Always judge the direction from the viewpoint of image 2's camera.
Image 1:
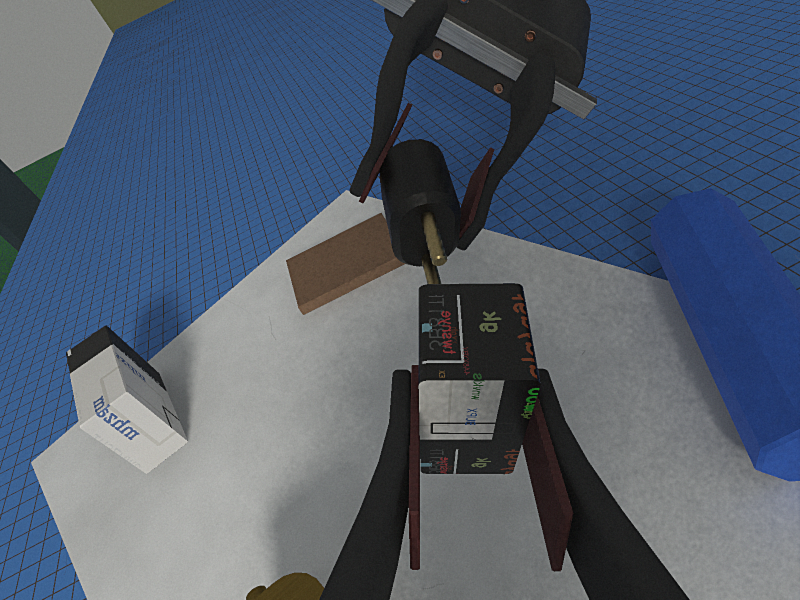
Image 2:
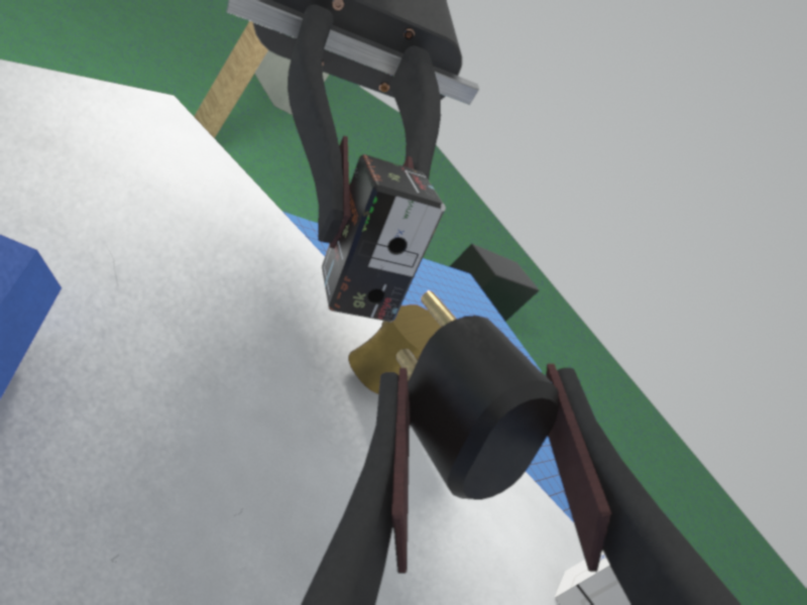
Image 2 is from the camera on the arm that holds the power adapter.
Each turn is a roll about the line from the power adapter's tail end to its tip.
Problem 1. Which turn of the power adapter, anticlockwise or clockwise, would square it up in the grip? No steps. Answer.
Anticlockwise
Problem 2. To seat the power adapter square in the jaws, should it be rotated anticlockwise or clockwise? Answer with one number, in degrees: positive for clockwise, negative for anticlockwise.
-26
